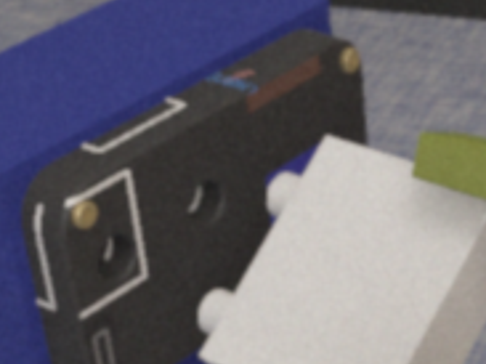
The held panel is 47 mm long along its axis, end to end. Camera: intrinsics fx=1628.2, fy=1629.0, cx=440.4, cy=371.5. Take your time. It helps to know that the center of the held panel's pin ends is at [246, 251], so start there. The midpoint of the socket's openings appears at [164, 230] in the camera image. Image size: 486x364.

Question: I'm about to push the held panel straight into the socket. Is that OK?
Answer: Not yet. Twist the held panel 34° clockwise, as seen from its rear end. Move the held panel 1.6 mm down in the image and 7.7 mm away from the camera. Then push it straight in.
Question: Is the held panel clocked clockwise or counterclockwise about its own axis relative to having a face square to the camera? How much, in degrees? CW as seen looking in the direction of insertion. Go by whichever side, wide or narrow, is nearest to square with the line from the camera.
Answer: 16° clockwise
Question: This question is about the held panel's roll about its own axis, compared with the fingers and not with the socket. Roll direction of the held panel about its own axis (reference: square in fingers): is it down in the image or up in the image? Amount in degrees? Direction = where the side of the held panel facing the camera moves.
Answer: 32° up
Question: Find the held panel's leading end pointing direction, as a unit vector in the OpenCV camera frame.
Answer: [-0.81, -0.31, 0.50]
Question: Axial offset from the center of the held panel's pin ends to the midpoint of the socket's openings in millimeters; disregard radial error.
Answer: 26.5 mm
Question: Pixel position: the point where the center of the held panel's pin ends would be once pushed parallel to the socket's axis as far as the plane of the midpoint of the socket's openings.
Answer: [141, 213]
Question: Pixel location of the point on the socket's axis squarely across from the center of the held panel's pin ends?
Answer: [267, 268]
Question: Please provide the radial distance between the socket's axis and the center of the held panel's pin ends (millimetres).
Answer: 7.9
